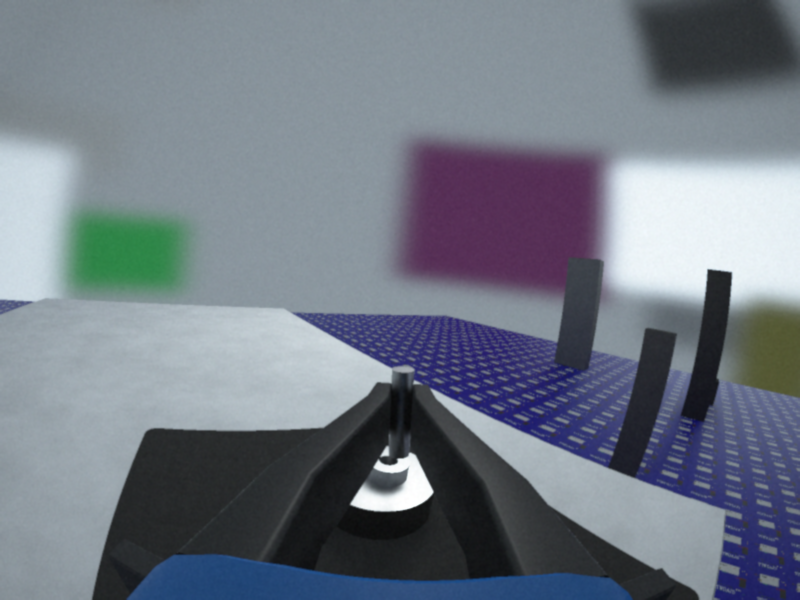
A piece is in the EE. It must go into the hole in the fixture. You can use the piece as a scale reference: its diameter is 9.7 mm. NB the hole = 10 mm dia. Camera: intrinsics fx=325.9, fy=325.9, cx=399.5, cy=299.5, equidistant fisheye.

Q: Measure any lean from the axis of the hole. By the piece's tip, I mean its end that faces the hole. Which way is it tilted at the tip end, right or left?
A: right
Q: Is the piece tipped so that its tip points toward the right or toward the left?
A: Its tip points toward the right.
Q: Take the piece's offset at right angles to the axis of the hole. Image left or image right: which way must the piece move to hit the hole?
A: Image left
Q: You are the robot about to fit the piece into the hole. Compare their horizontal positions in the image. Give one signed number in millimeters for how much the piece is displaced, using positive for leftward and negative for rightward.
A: -4.5 mm
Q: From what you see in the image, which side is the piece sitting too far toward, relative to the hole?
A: The right
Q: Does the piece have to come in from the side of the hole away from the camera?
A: No
